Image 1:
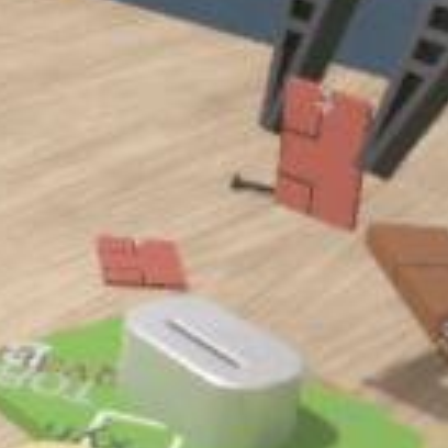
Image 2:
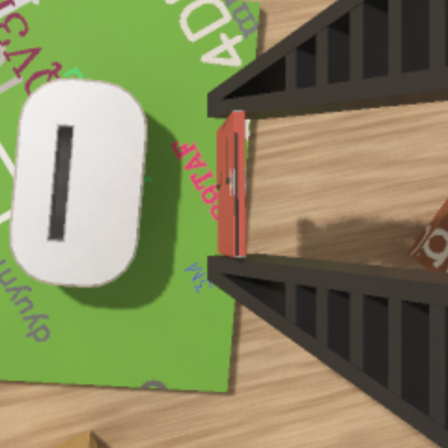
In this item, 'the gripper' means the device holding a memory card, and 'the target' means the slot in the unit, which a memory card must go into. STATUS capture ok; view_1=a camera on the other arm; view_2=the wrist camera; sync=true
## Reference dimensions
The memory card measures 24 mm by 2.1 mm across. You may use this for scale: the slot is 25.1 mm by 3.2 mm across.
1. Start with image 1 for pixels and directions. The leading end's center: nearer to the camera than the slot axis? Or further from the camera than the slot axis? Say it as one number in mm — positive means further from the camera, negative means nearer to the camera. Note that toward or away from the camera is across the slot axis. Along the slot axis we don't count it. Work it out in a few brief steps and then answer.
Leading end at (313, 216), slot at (203, 342)
Gap along the axis ≈ 25.8 mm
Pushed straight in, it lands at (295, 312)
Its miss has a component of 45.6 px further from the camera
Scale that way ≈ 1.81 px/mm
Offset = 45.6 / 1.81 = 25.2 mm
Answer: 25.2

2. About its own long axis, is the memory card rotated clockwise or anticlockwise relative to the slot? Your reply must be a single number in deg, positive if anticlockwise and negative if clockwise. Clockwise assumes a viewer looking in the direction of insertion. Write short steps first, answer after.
Across its leading end, its midline runs from (275, 201) to (353, 232)
Matched to the slot, that would run from (278, 201) to (350, 233)
So it's rolled about 5° anticlockwise
Answer: 5

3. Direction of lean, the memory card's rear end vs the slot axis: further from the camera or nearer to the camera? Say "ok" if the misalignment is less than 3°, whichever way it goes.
ok

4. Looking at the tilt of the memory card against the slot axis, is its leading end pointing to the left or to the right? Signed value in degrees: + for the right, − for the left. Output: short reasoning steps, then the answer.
Leading end at (313, 216)
30 mm back along its center line: (329, 97)
If it were straight, that would be at (335, 98)
The difference has a component of 5.9 px to the left
At about 4.29 px/mm, that's 5.9 / 4.29 = 1.4 mm
Its rear end leans asin(1.4 / 30) = 3° that way, so its leading end points to the right
Answer: 3
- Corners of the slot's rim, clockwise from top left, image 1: (163, 322), (172, 319), (245, 364), (235, 367)
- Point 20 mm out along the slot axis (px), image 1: (215, 265)
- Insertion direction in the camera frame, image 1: [-0.14, 0.91, 0.39]
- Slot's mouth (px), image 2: (60, 183)
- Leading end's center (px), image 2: (222, 191)
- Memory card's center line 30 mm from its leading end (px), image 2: (238, 184)
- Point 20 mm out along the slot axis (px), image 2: (55, 182)
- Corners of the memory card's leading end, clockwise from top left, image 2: (216, 130), (227, 130), (227, 252), (217, 252)
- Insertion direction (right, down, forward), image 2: [-0.15, 0.00, 0.99]
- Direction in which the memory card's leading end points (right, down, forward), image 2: [-0.13, 0.04, 0.99]
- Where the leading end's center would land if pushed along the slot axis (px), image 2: (209, 190)

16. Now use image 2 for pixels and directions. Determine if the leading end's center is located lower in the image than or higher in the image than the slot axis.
Lower

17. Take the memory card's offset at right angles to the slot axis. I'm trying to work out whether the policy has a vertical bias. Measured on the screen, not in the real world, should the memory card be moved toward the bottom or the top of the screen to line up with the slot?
Top
